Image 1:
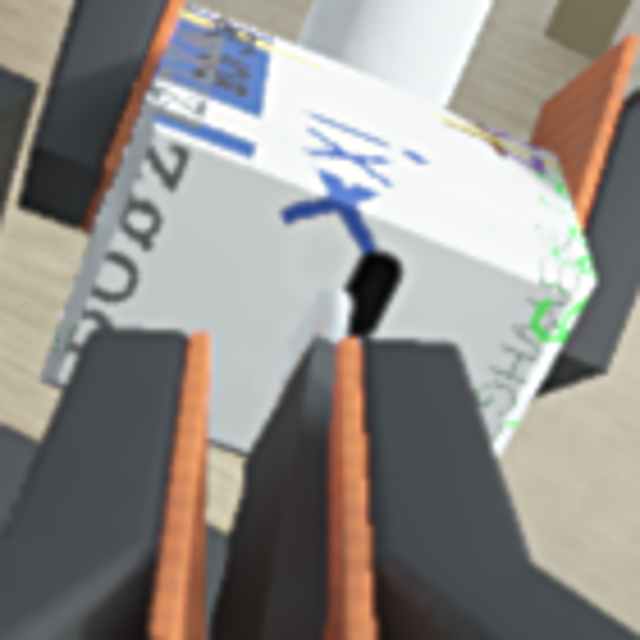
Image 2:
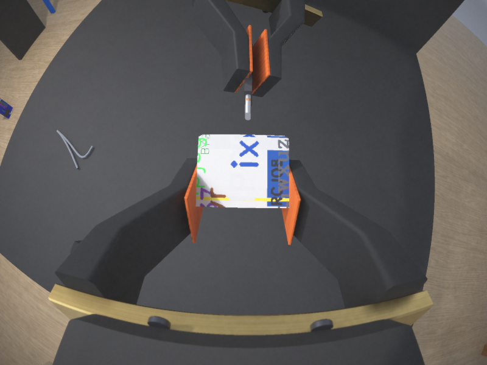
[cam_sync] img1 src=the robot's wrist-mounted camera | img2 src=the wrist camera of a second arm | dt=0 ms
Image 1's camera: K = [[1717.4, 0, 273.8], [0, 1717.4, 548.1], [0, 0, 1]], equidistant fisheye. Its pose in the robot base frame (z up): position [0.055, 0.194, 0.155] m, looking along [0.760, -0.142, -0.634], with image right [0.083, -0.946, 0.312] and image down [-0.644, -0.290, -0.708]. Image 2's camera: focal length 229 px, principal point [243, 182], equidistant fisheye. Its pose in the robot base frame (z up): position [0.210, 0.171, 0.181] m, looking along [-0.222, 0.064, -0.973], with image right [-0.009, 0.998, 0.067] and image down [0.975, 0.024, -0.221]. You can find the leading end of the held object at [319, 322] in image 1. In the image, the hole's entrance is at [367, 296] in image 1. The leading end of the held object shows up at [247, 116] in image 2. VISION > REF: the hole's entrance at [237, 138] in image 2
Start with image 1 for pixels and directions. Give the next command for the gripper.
Tilt the held object's back end 4.8° right and 9.5° toward the camera, pivoting on its tip. Roll it 2.3° counterclockwise, as seen from its back end. Move the held object 3.5 mm right and 2.6 mm away from the camera. Then guide it straight in.
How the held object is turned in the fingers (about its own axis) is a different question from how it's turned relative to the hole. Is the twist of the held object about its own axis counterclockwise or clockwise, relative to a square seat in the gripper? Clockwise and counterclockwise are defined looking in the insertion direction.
Clockwise
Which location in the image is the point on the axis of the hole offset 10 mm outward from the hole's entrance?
[368, 353]
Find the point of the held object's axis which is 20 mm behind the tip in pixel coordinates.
[286, 505]
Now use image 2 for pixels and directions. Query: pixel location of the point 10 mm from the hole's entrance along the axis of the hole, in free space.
[238, 117]
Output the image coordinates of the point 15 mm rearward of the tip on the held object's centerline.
[248, 90]
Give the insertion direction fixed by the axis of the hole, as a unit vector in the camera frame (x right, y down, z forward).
[-0.02, 1.00, -0.09]
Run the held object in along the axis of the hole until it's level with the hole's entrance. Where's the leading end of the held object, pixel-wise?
[247, 138]
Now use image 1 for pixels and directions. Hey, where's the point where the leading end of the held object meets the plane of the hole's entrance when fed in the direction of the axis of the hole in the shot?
[321, 264]
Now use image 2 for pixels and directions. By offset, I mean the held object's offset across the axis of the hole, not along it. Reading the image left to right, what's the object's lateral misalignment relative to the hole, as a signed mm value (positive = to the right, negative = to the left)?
+4.3 mm
